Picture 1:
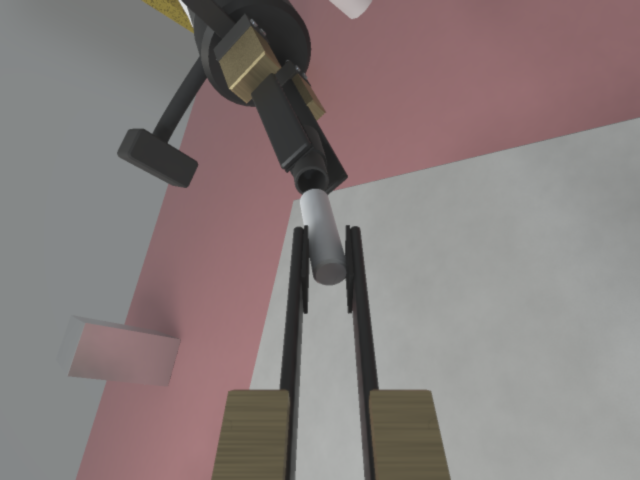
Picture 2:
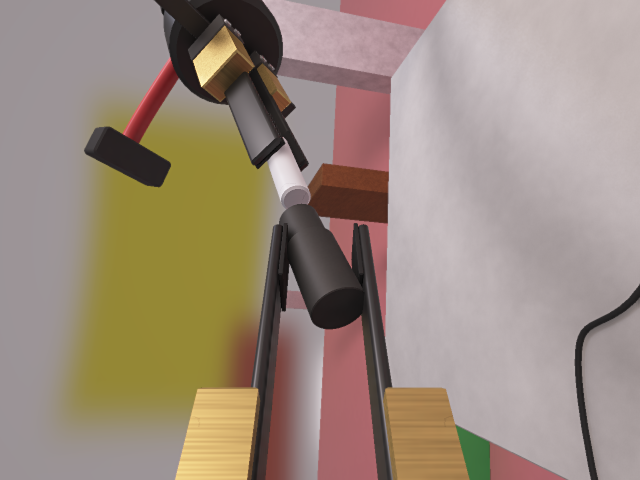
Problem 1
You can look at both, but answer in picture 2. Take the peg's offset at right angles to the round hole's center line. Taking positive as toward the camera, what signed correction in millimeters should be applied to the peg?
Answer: -1.5 mm

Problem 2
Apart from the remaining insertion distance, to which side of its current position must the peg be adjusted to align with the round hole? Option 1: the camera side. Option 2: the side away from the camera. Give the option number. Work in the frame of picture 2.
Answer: 2

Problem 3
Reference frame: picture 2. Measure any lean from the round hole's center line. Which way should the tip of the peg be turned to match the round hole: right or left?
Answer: Right

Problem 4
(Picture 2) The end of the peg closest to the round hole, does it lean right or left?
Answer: It leans left.

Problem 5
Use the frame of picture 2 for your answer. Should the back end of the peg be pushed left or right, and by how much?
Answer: Left, 2.7°

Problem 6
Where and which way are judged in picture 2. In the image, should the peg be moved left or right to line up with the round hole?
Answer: Left

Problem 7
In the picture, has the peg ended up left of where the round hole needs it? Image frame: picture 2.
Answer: No
